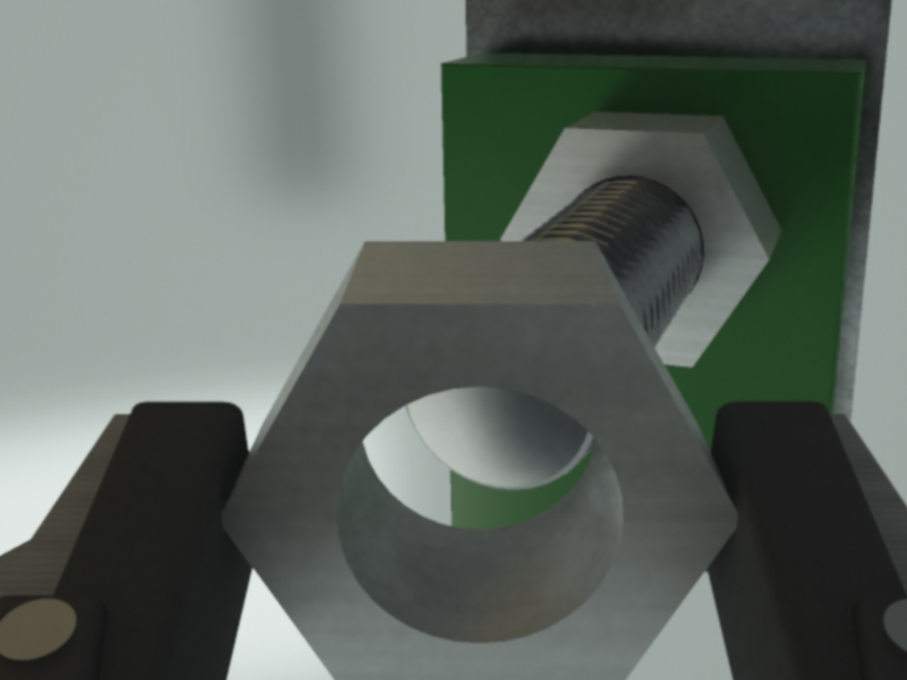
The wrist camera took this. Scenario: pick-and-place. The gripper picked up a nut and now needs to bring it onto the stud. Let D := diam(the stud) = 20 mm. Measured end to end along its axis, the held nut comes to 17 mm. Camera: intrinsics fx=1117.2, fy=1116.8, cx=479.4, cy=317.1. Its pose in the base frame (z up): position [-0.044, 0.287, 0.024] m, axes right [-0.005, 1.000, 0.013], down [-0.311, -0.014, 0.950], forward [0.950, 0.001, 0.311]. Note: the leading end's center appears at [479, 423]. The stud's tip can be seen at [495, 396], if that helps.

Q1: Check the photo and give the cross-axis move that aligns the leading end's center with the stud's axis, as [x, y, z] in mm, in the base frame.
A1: [0.4, -1.1, 0.5]
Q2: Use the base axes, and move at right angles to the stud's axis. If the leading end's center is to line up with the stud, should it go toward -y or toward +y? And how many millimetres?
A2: -y, 1 mm
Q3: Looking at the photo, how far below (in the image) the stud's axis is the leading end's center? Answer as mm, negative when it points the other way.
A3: -1
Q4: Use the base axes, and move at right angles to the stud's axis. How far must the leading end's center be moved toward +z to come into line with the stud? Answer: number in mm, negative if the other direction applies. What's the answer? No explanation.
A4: +1
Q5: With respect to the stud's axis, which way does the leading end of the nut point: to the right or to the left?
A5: left
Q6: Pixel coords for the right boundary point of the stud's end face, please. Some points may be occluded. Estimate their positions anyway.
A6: [591, 409]
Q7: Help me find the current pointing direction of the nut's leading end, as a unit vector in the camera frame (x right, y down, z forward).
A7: [0.00, -0.31, 0.95]
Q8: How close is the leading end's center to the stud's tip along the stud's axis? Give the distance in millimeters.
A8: 7 mm
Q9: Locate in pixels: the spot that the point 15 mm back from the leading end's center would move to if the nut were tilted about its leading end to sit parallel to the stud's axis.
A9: [410, 501]
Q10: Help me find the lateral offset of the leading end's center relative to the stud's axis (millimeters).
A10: 1 mm
